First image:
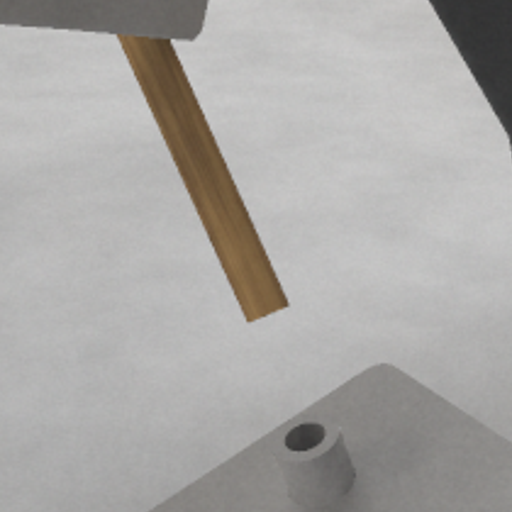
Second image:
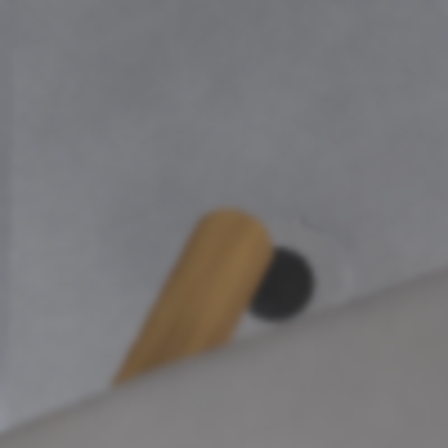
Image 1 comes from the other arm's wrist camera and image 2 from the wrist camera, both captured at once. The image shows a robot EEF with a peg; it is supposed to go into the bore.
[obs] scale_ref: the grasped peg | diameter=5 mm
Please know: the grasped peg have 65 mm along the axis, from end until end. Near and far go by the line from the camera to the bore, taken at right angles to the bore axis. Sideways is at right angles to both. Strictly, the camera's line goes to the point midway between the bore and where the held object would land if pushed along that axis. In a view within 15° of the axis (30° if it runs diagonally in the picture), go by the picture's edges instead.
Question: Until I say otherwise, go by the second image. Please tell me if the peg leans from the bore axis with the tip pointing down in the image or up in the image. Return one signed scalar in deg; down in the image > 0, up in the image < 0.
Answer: -34
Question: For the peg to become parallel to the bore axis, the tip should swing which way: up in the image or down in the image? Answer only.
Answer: down
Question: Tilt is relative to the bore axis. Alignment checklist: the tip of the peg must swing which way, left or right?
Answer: left
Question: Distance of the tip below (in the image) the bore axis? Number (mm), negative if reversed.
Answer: -3
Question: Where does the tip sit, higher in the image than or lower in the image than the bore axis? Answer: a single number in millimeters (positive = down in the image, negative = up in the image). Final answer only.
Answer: -3
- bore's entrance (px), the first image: (305, 436)
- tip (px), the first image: (268, 314)
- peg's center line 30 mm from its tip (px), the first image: (155, 62)
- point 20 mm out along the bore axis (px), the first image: (258, 310)
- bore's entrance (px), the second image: (276, 284)
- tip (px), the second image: (231, 243)
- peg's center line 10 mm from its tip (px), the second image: (184, 337)
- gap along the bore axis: 21 mm
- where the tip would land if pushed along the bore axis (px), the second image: (276, 247)
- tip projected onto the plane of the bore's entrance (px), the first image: (316, 445)
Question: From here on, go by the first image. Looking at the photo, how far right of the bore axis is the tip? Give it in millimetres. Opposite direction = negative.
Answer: +1
